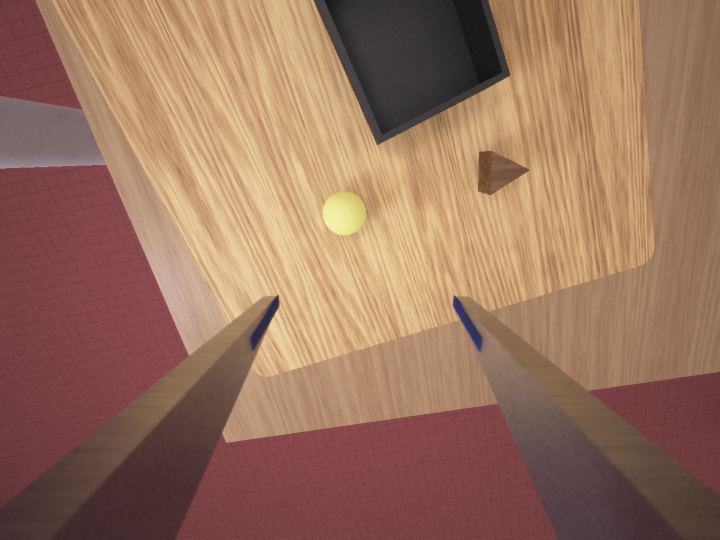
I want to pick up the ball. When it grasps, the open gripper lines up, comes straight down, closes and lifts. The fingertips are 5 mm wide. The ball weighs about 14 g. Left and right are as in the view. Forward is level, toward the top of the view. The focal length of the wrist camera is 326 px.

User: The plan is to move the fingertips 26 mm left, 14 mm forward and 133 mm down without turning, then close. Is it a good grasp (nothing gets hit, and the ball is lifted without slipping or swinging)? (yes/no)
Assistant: yes
